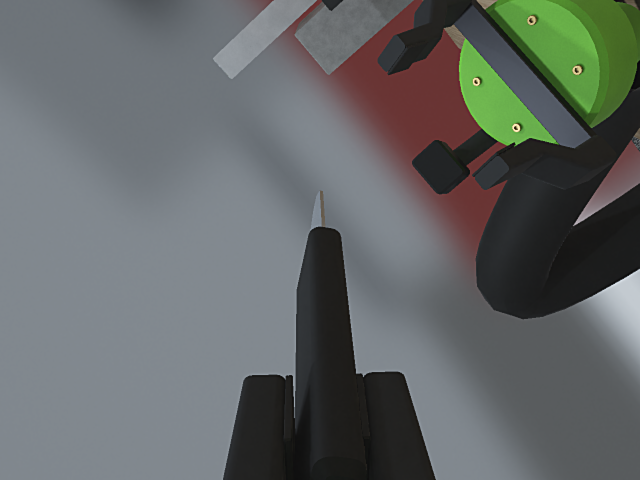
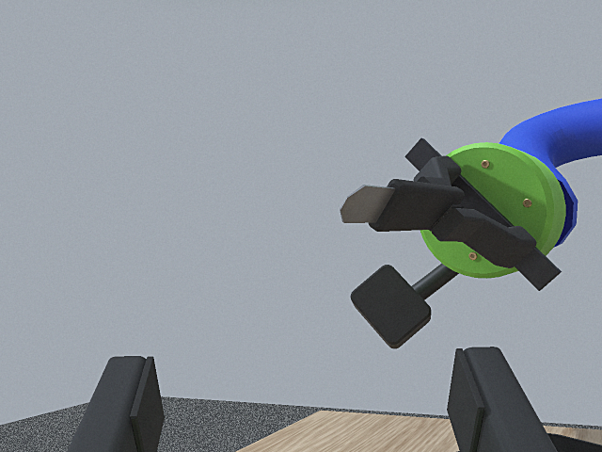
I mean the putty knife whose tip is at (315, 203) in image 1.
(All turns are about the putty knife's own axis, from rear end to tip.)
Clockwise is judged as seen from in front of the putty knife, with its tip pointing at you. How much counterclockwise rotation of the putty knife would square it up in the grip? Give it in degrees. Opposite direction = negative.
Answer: -12.0
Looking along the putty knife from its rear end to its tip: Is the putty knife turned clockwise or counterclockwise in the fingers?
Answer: clockwise
